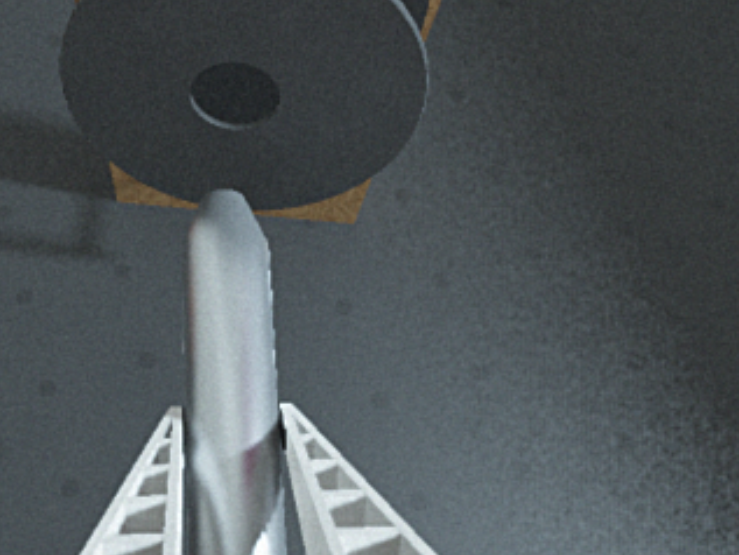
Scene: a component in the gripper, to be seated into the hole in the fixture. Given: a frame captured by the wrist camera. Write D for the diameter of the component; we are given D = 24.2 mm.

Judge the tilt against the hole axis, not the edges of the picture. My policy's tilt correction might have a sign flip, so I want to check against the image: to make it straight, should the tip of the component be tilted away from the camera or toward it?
The tip should be tilted away from the camera.
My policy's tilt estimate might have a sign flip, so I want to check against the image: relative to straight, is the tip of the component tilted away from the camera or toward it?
The tip is tilted toward the camera.
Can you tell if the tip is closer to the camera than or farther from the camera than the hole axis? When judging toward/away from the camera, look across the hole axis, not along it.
farther
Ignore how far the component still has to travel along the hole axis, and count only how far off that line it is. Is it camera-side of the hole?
No.
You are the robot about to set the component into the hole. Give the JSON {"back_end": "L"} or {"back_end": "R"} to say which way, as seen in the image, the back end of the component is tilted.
{"back_end": "R"}
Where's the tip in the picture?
(222, 202)
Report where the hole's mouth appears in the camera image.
(234, 97)
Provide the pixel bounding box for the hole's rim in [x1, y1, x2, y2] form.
[190, 62, 280, 129]
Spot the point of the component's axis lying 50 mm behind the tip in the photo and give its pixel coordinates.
(229, 372)
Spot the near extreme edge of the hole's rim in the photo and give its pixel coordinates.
(239, 62)
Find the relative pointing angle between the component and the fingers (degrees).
49.4°
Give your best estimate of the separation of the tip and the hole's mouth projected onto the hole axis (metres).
0.0229 m
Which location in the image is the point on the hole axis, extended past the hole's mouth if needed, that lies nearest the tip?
(226, 170)
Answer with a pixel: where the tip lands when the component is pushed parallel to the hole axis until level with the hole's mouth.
(230, 133)
